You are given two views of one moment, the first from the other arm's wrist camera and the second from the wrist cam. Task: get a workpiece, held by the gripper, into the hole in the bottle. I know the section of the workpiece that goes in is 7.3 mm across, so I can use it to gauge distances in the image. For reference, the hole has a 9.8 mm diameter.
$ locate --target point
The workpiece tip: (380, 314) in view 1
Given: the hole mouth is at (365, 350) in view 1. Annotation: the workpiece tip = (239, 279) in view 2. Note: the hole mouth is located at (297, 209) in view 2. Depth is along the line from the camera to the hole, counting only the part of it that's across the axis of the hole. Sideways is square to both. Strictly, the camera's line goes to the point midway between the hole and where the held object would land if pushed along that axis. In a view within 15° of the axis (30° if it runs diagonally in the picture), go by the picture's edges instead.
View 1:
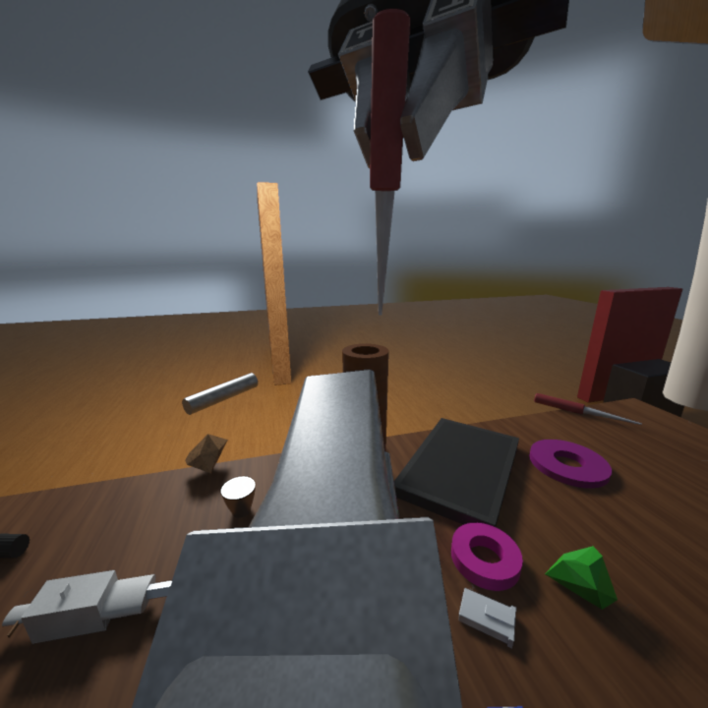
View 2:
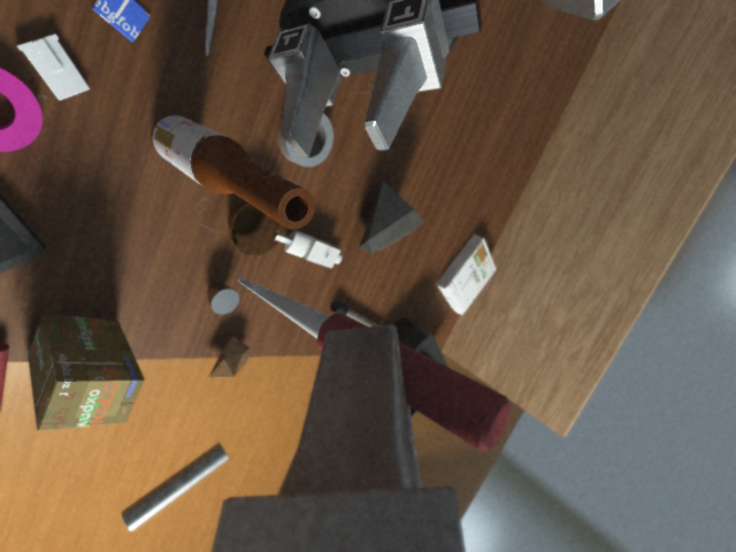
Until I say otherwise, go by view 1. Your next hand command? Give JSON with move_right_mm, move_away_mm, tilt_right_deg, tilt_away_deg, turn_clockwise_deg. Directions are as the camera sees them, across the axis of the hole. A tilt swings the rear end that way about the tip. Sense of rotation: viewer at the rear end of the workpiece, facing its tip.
{"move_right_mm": -5.4, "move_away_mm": -32.2, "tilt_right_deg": -1, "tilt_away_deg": 9, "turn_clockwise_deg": 0}

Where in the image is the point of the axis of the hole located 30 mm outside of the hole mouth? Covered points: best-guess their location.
(366, 259)

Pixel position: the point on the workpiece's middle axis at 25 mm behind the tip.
(382, 254)

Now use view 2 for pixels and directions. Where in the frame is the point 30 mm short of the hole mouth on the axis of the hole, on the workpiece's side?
(346, 237)

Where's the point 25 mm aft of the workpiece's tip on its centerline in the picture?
(281, 303)

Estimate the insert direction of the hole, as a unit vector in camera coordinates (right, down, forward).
[-0.65, -0.42, 0.64]

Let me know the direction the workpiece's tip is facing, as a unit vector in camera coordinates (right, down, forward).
[-0.72, -0.28, 0.63]

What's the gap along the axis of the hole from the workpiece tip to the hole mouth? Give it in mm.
5.7 mm

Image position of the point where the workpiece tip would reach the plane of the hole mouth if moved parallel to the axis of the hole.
(232, 272)

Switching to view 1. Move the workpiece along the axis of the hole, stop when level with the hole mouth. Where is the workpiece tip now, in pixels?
(379, 327)
